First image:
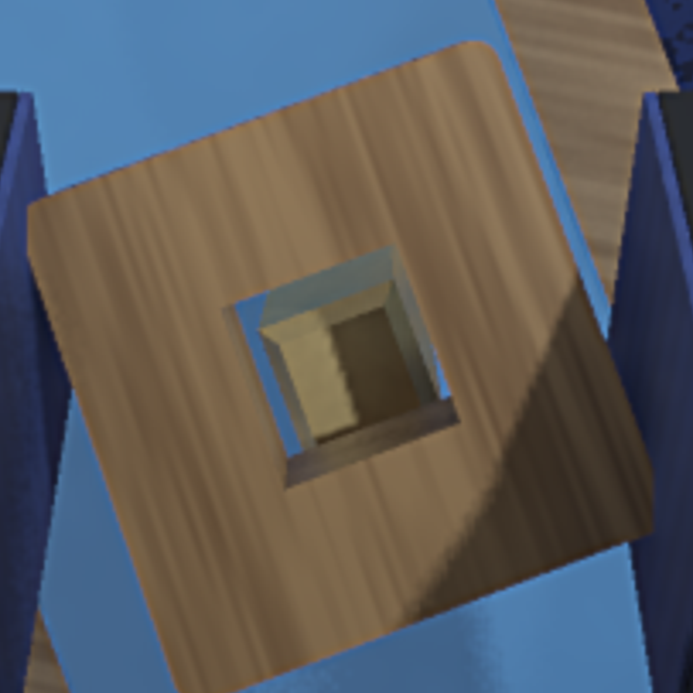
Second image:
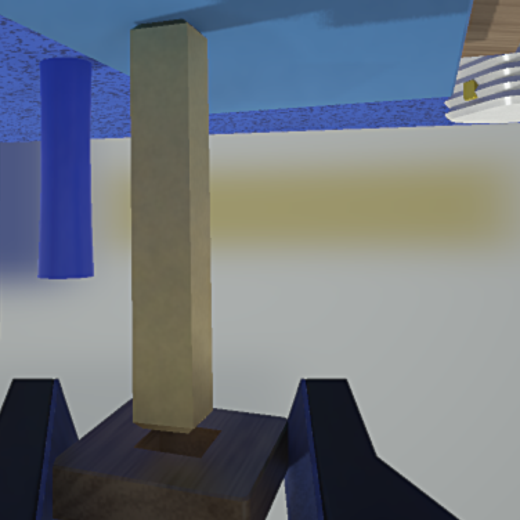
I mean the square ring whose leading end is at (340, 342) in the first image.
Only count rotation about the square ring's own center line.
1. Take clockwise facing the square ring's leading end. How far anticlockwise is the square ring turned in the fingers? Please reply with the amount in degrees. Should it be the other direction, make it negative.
-20
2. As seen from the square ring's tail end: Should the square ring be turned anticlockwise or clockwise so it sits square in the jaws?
clockwise
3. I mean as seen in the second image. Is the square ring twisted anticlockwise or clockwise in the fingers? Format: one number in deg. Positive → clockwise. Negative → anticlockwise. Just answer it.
20
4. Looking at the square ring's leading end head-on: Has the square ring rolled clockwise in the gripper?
yes
